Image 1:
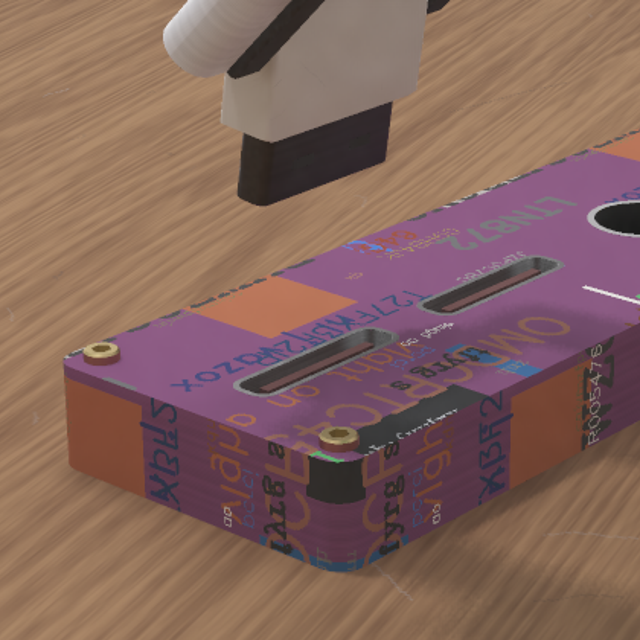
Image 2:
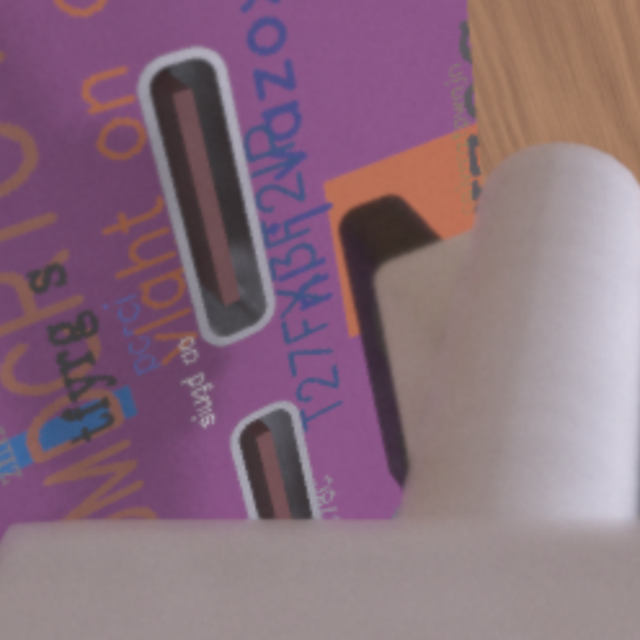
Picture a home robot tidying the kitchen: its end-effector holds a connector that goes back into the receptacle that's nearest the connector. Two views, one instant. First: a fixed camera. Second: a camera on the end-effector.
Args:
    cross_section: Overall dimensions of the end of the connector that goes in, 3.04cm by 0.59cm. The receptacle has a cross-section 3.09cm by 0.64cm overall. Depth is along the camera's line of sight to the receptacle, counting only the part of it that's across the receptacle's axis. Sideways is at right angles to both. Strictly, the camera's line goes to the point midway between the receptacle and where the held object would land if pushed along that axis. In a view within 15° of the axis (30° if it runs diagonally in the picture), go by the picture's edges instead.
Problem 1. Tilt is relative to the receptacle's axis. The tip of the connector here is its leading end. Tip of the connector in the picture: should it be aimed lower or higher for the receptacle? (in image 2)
lower
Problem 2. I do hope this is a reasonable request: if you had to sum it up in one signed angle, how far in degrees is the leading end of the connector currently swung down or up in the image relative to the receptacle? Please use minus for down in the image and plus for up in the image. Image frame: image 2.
+7°
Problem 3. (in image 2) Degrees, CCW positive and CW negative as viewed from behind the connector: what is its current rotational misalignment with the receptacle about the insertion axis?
3°
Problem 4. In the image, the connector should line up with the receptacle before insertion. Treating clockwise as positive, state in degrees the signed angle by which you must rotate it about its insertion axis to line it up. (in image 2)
+3°
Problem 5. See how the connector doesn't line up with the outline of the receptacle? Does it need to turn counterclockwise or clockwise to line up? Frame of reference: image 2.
clockwise
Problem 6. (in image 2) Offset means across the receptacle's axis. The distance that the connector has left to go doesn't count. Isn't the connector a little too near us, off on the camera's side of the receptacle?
No
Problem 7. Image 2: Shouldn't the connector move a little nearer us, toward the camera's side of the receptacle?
Yes
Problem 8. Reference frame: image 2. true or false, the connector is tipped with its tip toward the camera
false
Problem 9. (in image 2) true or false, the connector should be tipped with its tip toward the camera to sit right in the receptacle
true
